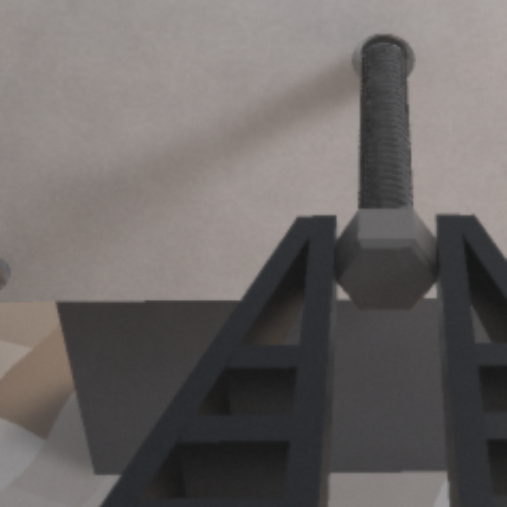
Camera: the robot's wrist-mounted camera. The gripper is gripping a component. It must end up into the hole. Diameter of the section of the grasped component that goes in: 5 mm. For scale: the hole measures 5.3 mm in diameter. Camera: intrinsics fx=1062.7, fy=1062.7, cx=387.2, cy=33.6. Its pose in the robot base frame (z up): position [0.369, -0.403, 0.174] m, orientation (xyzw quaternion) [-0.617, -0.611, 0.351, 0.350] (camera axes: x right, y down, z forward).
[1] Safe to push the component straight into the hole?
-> Yes. It's lined up and straight, so guide it straight in.
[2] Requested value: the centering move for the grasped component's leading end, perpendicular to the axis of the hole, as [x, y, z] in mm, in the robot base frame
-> [0.0, 0.0, -0.1]
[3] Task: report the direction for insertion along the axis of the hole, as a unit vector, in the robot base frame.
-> [-1.00, 0.00, 0.00]
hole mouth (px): (383, 60)
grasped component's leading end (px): (383, 60)
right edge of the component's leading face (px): (406, 60)
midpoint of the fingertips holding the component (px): (386, 239)
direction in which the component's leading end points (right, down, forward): [-0.01, -0.51, 0.86]
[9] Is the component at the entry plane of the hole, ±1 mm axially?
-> yes
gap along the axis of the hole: 0.2 mm
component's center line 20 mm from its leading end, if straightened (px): (384, 175)
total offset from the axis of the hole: 0.1 mm
